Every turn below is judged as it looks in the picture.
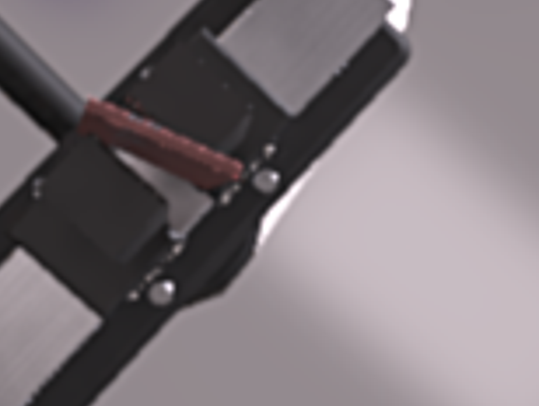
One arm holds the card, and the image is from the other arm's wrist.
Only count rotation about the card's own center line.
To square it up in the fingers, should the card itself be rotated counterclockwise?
no
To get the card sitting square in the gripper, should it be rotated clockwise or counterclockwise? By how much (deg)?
19° clockwise
